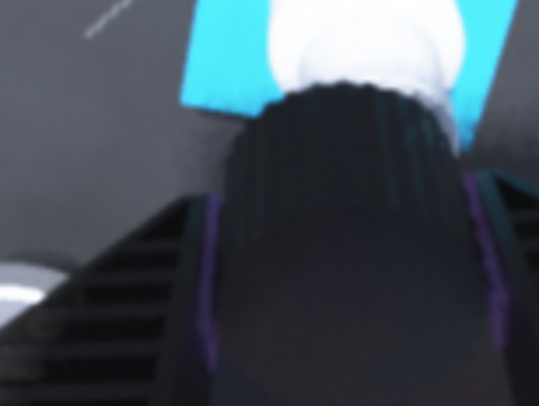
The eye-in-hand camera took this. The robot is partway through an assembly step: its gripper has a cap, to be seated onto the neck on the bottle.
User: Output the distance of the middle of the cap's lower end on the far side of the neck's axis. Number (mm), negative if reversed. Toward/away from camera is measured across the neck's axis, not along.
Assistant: 0.0

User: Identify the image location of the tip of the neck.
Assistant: [379, 146]

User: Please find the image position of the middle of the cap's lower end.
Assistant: [340, 180]

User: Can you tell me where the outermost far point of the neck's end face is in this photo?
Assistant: [385, 210]

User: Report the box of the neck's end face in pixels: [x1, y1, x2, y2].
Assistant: [300, 76, 458, 211]

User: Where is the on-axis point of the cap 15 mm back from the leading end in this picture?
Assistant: [348, 263]

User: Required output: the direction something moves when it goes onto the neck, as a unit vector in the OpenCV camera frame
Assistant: [-0.08, -0.43, 0.90]

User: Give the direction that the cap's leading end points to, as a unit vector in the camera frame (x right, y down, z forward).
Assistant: [-0.09, -0.44, 0.90]

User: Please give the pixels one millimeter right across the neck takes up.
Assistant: 8.5

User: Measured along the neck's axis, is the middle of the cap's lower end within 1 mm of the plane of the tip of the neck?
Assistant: no

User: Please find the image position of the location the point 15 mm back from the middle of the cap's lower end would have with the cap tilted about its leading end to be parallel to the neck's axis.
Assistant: [347, 262]

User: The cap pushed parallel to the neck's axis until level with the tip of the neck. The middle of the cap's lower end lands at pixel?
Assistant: [338, 150]

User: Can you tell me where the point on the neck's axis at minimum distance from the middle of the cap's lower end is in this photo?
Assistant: [383, 176]

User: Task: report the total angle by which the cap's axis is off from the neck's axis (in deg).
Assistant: 0.7
